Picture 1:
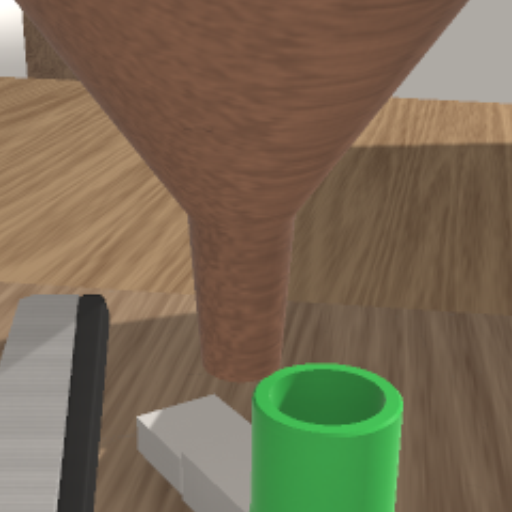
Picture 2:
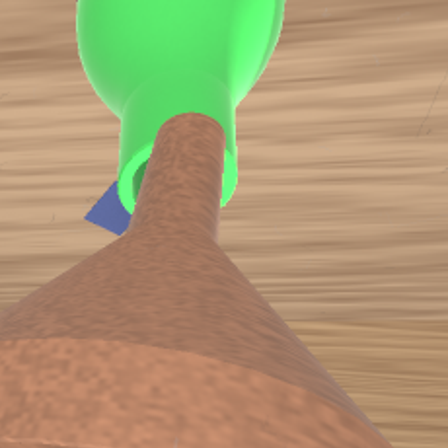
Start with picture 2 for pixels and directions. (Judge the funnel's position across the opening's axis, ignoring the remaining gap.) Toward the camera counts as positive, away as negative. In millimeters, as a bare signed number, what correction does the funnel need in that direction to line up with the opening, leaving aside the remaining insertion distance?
-11.8
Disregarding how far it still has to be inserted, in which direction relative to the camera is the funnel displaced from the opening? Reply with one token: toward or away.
toward
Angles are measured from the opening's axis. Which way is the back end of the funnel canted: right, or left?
It's canted left.
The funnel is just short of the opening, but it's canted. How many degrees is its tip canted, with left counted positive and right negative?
-8°
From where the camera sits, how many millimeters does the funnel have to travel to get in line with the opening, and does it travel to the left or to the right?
2.2 mm, to the left
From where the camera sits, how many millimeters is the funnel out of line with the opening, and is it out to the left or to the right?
2.2 mm, to the right
